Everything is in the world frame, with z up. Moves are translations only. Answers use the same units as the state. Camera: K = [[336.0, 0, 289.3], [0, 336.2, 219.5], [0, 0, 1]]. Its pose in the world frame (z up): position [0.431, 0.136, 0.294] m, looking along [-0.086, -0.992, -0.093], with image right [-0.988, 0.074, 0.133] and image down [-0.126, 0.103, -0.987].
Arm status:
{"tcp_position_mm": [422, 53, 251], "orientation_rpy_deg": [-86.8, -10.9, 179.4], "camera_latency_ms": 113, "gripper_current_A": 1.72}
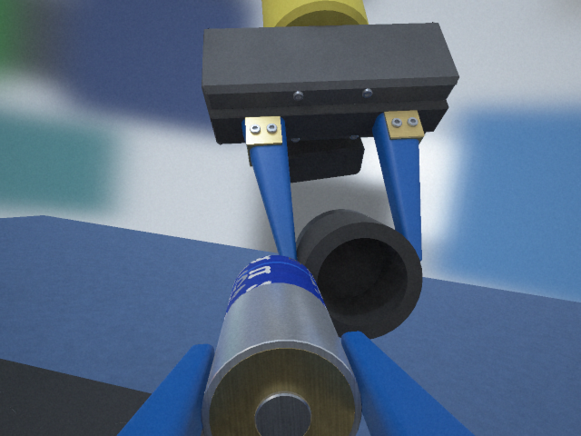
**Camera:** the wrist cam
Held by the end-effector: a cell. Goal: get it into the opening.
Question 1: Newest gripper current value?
1.72 A

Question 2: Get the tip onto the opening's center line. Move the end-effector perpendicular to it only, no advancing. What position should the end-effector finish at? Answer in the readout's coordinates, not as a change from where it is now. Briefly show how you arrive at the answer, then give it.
Now at [422, 53, 251]
Move by [-33, 1, 9]
x: 422 - 33 = 389
y: 53 + 1 = 54
z: 251 + 9 = 260
Answer: [389, 54, 260]

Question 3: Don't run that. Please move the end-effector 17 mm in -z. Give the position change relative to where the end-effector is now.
[0, 0, -17]
